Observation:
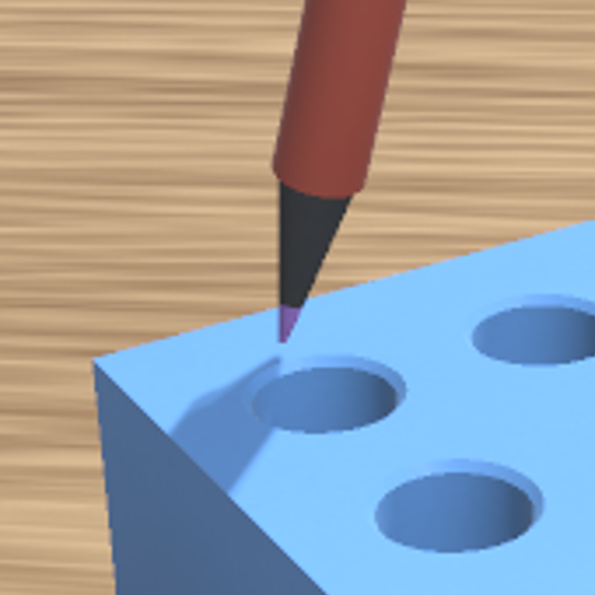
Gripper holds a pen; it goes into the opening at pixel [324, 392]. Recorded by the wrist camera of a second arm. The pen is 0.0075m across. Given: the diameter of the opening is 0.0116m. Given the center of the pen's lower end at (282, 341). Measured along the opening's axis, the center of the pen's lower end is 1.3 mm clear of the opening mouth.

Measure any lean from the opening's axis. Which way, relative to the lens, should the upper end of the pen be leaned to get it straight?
Away from the lens
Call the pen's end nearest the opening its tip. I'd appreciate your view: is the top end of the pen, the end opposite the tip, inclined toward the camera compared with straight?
Yes
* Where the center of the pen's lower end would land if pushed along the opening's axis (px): (283, 354)
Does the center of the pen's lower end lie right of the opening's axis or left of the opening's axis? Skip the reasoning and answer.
Left
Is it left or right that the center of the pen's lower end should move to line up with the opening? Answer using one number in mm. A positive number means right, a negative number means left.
3.1
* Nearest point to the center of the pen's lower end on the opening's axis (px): (323, 378)
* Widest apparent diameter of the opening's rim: 146 px
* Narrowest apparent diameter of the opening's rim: 69 px
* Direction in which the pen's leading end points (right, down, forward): [-0.19, 0.85, 0.50]
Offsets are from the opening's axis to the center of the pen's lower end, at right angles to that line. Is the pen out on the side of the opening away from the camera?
Yes
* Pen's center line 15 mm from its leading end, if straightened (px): (271, 171)
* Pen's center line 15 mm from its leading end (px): (316, 183)
